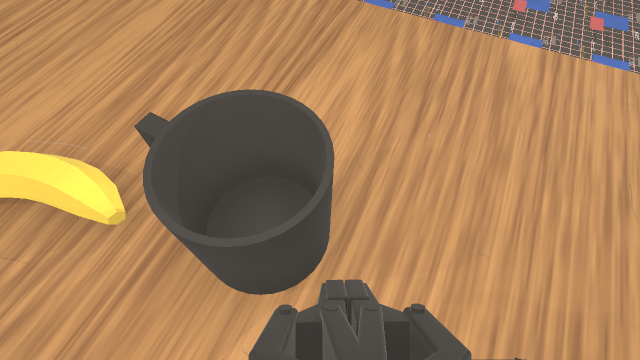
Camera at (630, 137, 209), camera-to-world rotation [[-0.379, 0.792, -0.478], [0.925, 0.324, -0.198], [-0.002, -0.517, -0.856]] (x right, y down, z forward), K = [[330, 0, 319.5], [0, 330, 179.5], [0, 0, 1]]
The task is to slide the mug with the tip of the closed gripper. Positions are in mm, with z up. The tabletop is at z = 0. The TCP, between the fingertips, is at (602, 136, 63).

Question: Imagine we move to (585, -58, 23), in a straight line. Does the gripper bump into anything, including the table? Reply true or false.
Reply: true

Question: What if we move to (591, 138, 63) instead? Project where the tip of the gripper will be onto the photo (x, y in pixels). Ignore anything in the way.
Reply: (356, 283)

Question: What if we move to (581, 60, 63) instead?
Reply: (214, 203)

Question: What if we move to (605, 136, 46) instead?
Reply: (338, 321)

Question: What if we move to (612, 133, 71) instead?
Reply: (328, 325)

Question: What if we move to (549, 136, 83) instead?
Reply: (387, 180)

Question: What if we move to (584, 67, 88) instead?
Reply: (206, 189)
